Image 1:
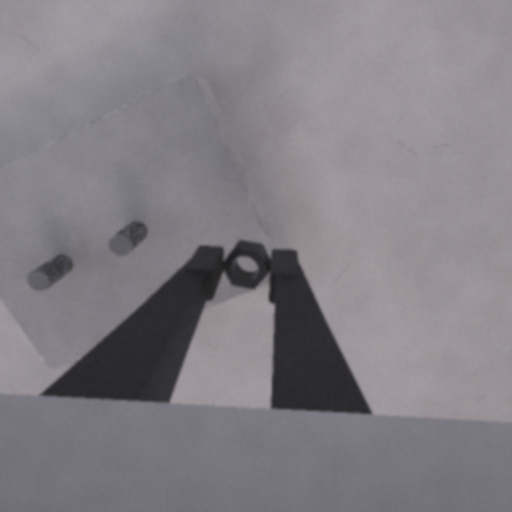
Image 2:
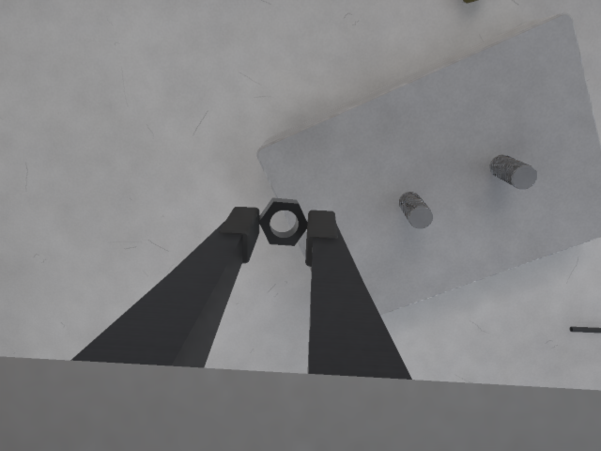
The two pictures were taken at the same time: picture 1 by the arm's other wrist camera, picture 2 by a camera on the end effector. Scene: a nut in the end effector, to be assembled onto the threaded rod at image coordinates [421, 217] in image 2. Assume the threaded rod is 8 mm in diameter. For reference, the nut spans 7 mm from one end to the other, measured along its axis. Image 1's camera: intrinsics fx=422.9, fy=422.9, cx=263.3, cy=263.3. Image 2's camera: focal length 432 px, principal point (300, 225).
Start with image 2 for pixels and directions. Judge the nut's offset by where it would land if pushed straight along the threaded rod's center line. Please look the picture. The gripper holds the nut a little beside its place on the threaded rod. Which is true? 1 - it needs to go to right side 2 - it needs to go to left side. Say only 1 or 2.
1

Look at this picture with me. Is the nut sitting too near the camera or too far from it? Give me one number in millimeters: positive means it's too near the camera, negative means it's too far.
+13.1 mm

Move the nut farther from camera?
Yes

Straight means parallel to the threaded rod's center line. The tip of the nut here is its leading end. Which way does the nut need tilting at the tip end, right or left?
Right

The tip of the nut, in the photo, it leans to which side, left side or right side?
left

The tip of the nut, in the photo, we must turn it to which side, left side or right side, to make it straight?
right
